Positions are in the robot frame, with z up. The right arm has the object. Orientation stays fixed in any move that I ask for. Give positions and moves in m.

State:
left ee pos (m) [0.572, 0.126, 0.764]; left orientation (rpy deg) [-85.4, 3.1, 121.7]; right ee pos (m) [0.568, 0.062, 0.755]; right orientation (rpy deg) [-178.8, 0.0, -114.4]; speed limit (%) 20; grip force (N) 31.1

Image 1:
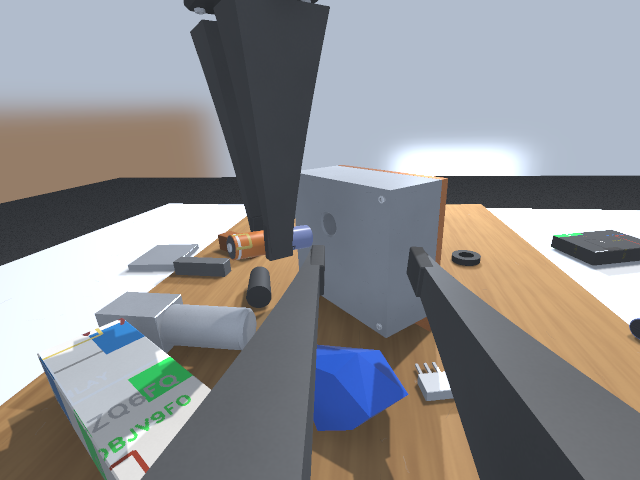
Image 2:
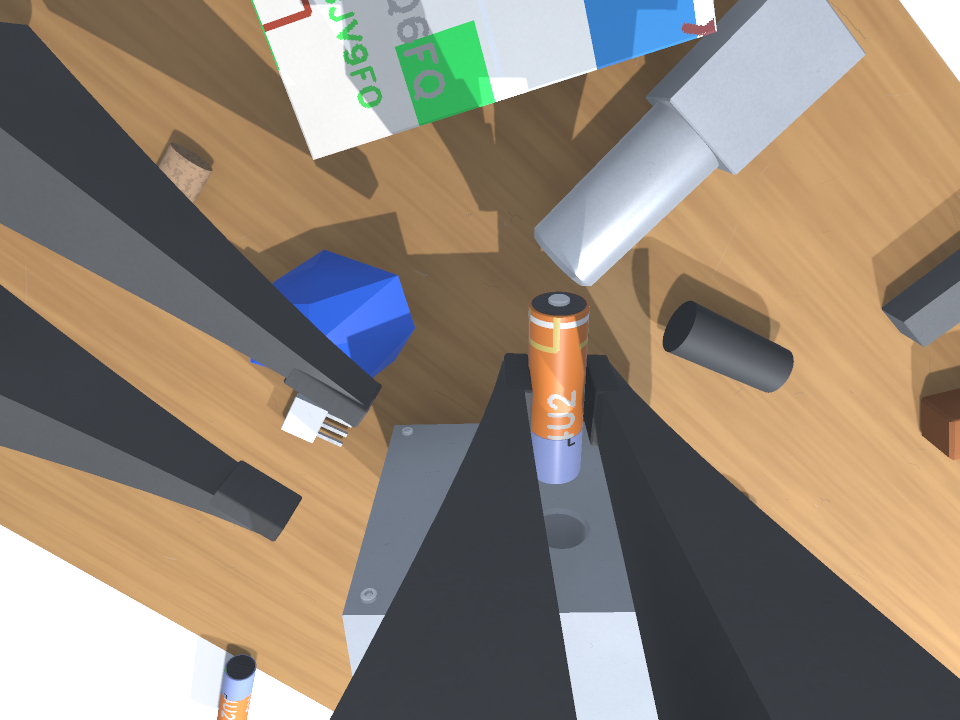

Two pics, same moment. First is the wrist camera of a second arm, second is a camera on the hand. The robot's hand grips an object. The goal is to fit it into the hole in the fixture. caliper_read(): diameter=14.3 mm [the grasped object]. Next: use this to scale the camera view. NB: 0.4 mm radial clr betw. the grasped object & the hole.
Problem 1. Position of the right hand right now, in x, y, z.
[0.568, 0.062, 0.755]
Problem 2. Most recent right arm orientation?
[-178.8, 0.0, -114.4]
